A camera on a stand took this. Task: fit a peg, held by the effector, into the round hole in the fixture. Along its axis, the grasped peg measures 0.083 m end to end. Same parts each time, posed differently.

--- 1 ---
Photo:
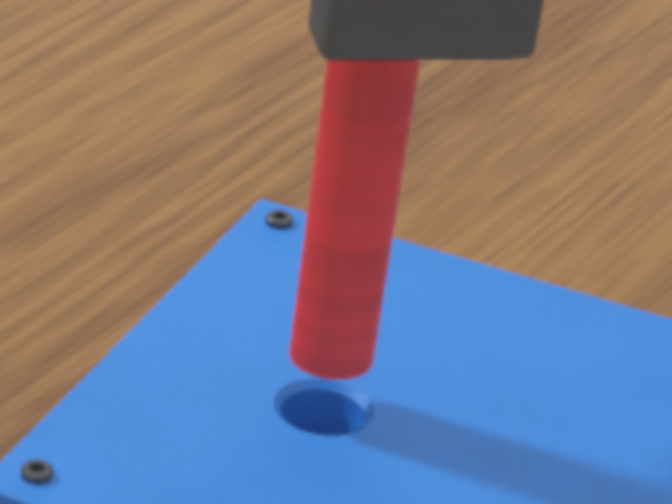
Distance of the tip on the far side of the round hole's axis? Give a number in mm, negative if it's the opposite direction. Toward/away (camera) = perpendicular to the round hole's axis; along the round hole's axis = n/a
0.0
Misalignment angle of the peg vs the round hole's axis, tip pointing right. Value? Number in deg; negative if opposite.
0
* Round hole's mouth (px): [323, 406]
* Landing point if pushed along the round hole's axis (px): [323, 406]
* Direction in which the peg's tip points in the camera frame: [0.00, 0.82, 0.57]

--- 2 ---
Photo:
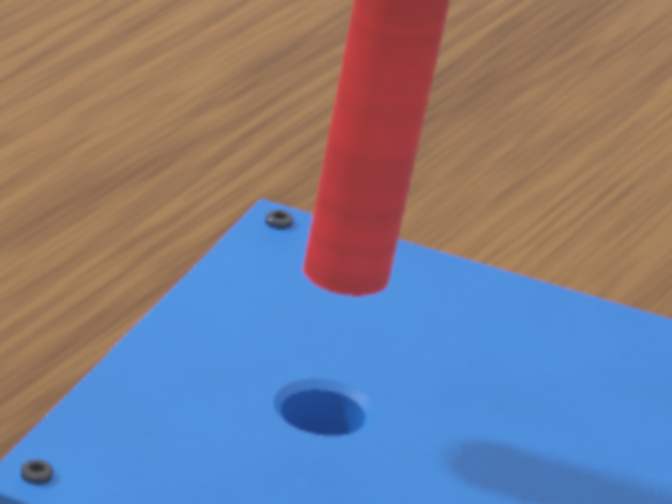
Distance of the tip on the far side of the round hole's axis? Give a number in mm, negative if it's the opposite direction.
-1.6
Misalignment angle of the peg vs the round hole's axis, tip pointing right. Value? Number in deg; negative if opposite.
-3
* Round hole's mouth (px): [323, 406]
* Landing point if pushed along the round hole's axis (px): [325, 414]
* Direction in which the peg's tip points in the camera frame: [-0.06, 0.82, 0.56]

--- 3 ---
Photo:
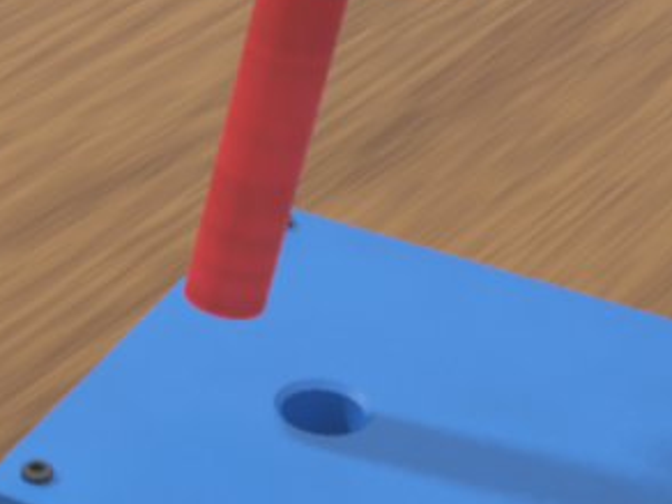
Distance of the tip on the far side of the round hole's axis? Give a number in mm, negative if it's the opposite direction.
0.8
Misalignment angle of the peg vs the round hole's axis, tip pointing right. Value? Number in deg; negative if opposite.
-7
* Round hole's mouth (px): [323, 406]
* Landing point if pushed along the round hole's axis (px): [214, 390]
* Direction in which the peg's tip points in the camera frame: [-0.14, 0.84, 0.52]

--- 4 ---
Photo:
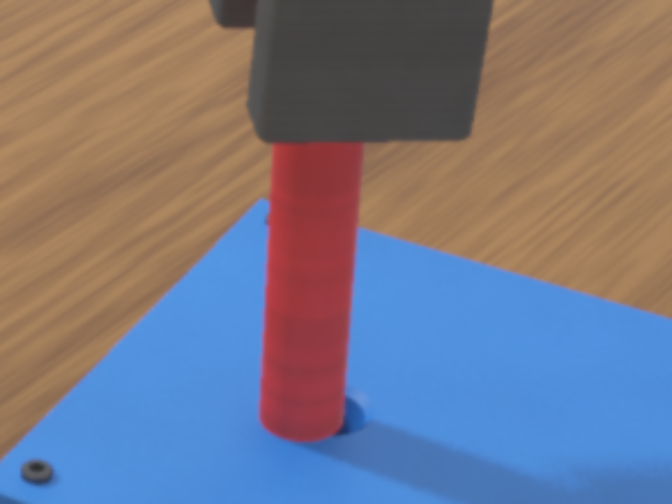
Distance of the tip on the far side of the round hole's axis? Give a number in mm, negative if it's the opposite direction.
-3.8
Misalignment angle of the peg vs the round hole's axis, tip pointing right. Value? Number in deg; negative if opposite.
3
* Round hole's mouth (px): [323, 406]
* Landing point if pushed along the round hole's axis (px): [300, 419]
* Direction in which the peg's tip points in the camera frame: [0.06, 0.80, 0.59]

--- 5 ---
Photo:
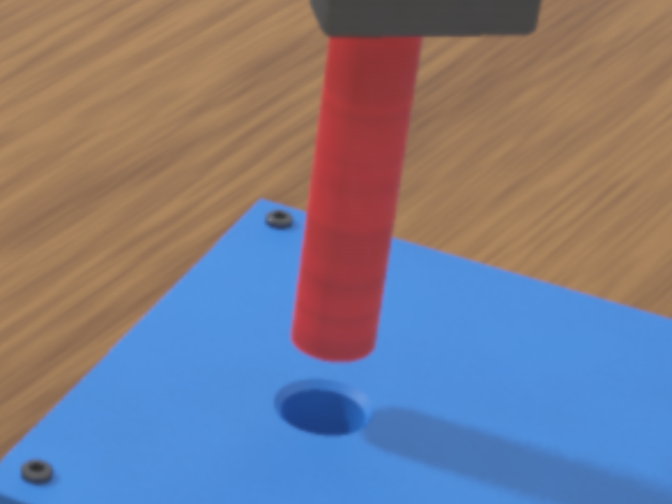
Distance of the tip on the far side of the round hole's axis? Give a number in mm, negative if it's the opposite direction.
0.0
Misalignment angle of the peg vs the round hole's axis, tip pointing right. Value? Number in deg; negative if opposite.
0
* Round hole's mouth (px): [323, 406]
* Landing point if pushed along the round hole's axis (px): [323, 406]
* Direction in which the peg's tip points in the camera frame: [0.00, 0.82, 0.57]

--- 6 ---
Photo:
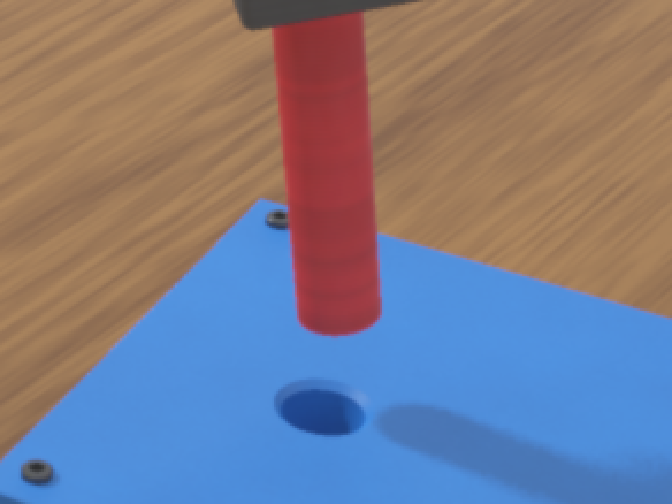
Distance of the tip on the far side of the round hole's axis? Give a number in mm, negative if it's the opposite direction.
2.3
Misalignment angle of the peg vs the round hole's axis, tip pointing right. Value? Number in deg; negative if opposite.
10
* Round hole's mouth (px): [323, 406]
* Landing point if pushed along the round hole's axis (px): [327, 397]
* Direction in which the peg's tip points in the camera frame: [0.18, 0.80, 0.57]

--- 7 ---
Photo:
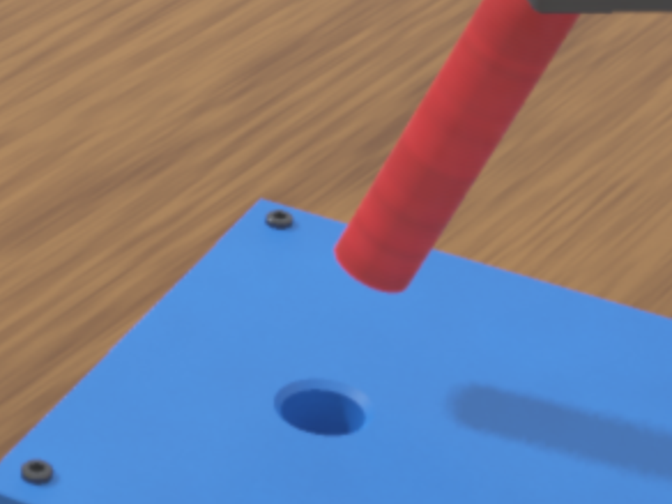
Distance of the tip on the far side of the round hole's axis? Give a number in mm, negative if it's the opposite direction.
9.8
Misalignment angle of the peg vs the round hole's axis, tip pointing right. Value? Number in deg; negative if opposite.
-20
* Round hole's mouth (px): [323, 406]
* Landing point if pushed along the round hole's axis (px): [356, 370]
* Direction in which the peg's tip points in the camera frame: [-0.33, 0.72, 0.62]

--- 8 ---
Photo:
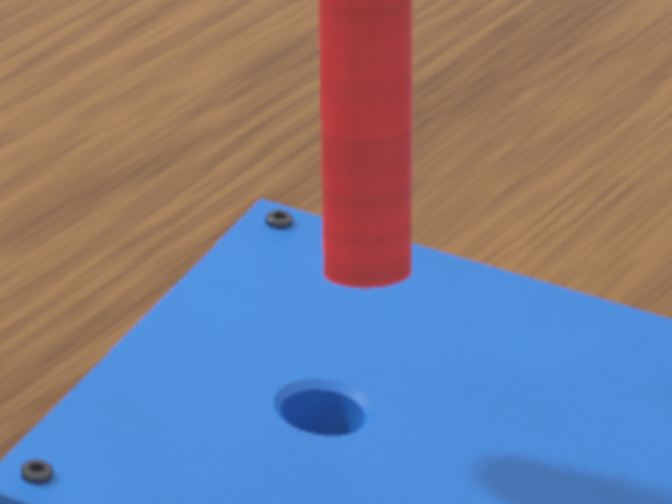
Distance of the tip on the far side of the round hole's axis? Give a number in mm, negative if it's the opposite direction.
-3.7
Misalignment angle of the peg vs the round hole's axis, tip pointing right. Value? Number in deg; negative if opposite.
8
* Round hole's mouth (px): [323, 406]
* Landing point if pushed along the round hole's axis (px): [344, 425]
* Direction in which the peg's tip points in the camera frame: [0.10, 0.91, 0.41]
